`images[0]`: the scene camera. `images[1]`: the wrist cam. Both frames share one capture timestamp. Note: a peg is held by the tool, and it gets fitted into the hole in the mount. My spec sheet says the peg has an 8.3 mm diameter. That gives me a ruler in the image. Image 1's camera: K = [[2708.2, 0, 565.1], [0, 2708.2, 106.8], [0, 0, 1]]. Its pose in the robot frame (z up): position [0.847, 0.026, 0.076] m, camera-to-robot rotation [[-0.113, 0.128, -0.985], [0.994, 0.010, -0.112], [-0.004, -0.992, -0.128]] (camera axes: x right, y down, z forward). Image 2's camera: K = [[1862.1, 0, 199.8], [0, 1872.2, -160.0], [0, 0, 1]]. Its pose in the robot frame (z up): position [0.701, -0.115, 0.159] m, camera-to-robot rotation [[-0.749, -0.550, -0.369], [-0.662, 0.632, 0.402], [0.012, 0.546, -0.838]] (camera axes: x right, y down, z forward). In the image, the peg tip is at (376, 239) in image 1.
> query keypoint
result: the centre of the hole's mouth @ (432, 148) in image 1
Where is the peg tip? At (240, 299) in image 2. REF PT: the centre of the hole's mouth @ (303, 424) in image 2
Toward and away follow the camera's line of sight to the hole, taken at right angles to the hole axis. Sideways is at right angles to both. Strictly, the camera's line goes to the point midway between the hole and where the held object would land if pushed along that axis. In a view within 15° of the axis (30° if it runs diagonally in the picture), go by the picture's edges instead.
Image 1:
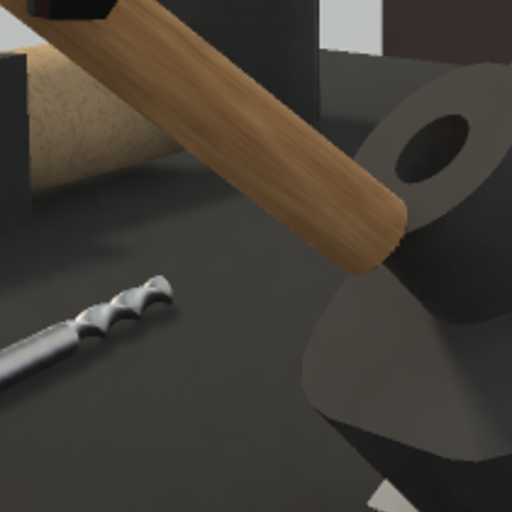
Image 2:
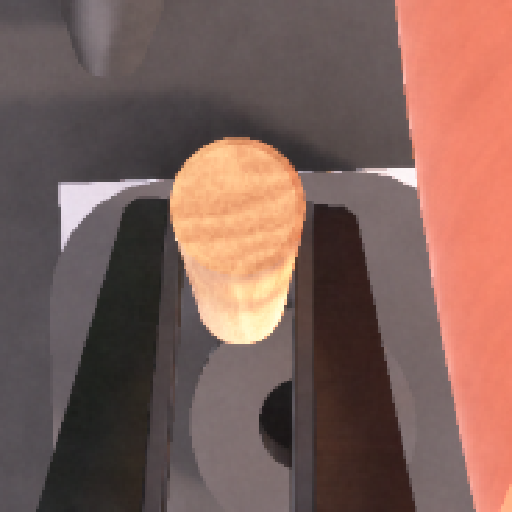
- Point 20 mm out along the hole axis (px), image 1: (303, 6)
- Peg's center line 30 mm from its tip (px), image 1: (141, 52)
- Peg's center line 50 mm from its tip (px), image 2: (238, 239)
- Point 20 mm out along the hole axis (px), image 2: (309, 450)
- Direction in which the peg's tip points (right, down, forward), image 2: [0.02, 0.32, 0.95]
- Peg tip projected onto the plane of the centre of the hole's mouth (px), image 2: (241, 298)
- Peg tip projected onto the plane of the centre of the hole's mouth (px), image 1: (390, 253)
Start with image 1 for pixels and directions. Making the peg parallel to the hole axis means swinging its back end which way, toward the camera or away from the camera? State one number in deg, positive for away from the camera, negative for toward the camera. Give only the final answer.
2
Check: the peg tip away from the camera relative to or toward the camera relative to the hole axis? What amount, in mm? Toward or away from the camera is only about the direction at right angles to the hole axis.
Toward, 9.0 mm
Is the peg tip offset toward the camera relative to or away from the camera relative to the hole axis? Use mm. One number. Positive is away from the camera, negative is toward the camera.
-9.0
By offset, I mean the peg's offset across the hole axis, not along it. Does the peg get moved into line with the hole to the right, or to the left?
right
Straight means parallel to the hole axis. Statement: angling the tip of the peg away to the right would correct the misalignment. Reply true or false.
false
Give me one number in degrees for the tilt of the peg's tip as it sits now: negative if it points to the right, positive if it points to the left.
-7°
